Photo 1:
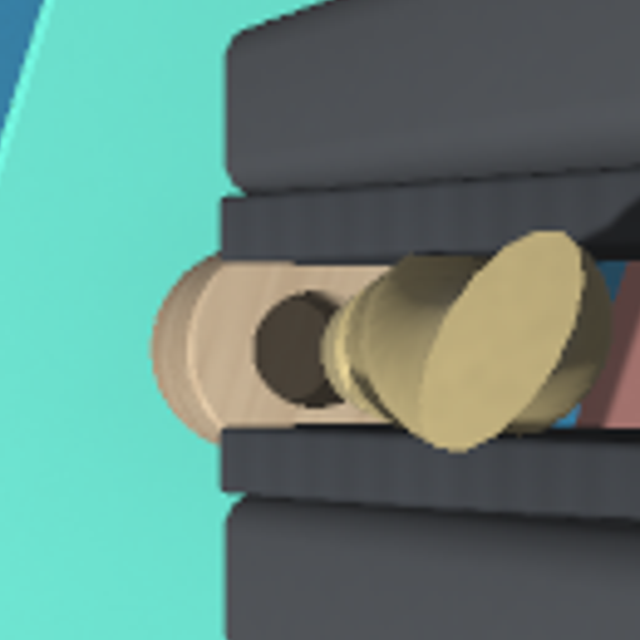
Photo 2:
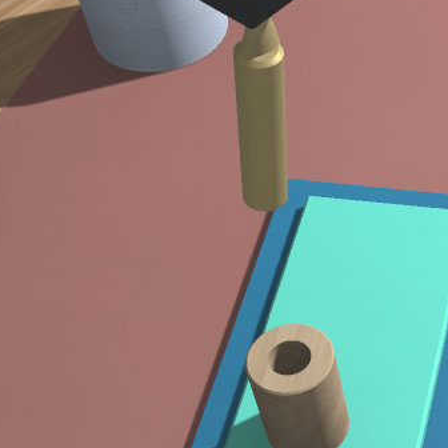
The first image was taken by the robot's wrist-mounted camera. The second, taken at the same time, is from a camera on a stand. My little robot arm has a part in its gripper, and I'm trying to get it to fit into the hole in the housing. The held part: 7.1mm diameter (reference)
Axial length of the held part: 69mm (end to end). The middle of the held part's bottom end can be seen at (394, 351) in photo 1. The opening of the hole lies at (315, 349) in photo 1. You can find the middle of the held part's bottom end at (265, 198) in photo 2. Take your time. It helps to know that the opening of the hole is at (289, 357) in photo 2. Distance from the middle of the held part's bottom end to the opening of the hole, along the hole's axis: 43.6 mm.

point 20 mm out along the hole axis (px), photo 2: (271, 291)
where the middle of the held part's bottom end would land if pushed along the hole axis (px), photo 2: (305, 355)

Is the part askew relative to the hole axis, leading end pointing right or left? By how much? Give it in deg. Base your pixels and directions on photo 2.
8° left

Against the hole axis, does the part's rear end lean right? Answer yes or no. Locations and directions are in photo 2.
yes

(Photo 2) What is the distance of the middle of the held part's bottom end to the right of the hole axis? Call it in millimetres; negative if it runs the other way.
3
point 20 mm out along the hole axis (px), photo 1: (370, 350)
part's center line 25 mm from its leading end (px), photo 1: (419, 349)
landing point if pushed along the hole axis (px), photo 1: (271, 349)

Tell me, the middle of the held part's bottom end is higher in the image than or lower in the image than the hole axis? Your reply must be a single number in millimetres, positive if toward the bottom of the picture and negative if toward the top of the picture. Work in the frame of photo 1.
0

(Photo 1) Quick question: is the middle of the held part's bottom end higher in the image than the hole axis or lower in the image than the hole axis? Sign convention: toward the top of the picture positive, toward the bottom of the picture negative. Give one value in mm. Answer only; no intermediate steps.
0
